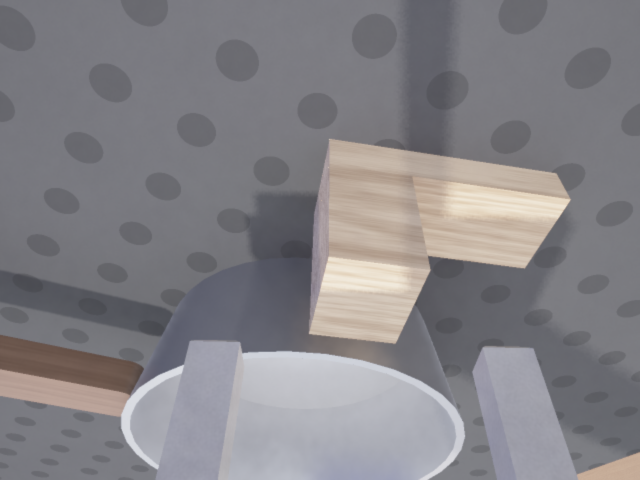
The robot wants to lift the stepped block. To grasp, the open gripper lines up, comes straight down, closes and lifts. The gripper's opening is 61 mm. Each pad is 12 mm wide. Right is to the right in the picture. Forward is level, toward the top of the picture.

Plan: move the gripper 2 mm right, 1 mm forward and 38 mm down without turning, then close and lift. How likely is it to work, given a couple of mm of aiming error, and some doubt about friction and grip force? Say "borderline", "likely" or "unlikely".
likely

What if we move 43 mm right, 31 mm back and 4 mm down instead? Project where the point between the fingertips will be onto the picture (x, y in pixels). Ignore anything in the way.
(493, 400)

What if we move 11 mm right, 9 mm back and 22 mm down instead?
(391, 308)

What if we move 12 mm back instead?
(357, 378)

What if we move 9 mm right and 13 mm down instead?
(389, 315)

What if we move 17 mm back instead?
(356, 387)

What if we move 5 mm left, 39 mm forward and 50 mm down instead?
(341, 119)

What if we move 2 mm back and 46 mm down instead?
(353, 237)
